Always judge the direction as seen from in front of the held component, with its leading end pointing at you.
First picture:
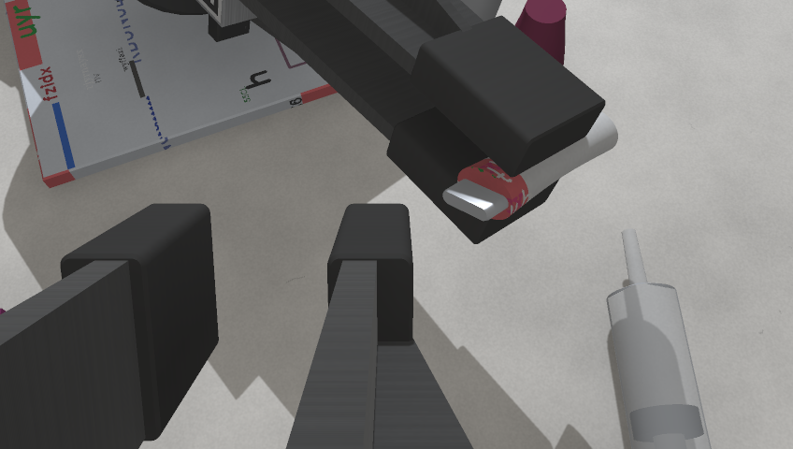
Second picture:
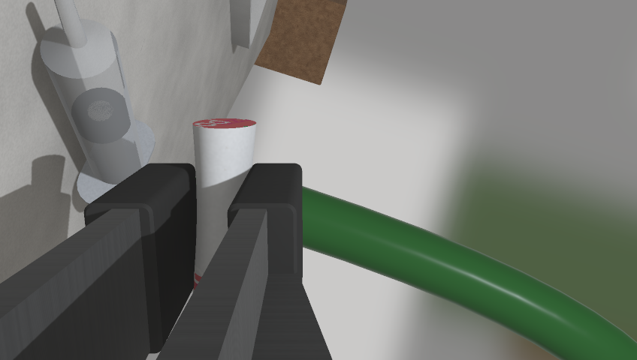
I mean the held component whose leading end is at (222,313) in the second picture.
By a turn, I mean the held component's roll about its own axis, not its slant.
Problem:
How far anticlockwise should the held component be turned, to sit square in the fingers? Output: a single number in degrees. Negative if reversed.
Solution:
-25
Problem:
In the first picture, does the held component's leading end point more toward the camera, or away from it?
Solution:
Toward
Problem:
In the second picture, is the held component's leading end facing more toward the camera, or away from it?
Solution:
Away
